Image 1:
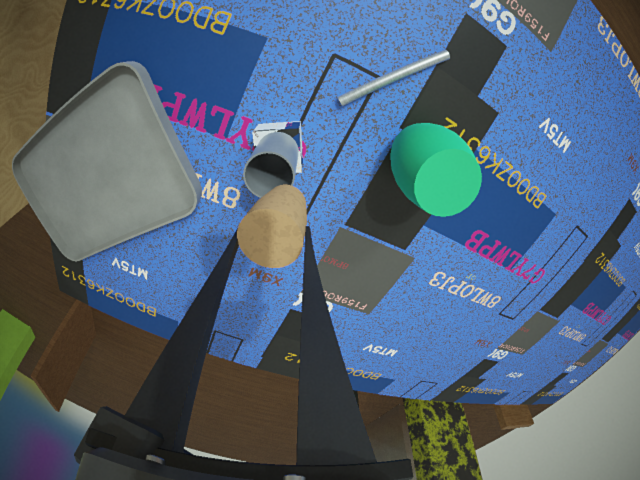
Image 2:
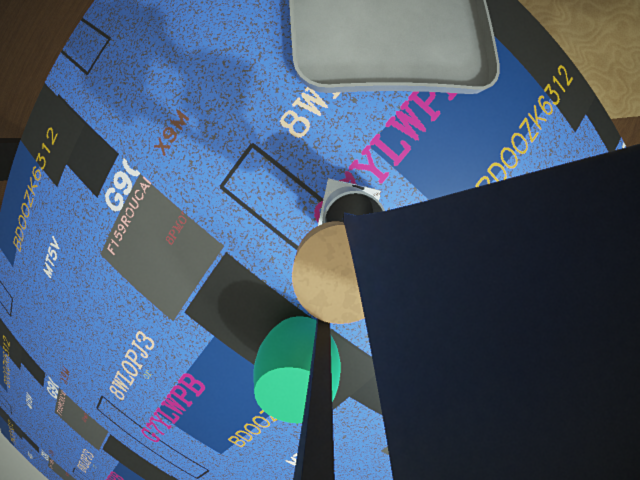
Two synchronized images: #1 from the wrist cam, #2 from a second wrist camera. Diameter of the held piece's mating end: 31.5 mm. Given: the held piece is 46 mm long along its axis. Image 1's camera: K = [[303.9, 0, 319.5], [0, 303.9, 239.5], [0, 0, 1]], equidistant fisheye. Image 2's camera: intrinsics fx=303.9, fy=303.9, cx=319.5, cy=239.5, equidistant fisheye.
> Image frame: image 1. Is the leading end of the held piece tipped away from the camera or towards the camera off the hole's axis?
away
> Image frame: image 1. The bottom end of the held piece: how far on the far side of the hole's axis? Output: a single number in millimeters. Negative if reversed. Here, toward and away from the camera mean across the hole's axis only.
6.6
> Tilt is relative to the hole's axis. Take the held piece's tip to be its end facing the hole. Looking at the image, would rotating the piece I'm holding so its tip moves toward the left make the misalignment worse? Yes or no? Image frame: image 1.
No
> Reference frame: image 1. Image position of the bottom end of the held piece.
[286, 203]
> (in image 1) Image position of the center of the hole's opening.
[268, 176]
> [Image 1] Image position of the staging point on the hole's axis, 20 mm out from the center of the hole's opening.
[264, 188]
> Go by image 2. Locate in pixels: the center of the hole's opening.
[355, 223]
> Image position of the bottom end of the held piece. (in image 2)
[329, 250]
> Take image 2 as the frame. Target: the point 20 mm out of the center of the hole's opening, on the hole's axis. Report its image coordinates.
[358, 231]
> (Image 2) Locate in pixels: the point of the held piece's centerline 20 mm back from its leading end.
[334, 259]
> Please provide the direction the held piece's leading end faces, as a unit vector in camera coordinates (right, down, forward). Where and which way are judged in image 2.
[-0.07, -0.14, 0.99]
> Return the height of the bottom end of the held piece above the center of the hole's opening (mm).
18.7
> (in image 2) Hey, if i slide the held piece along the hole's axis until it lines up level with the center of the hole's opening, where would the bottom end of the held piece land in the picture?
[329, 241]
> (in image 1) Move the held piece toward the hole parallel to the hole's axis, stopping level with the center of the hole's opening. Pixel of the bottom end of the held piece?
[288, 190]
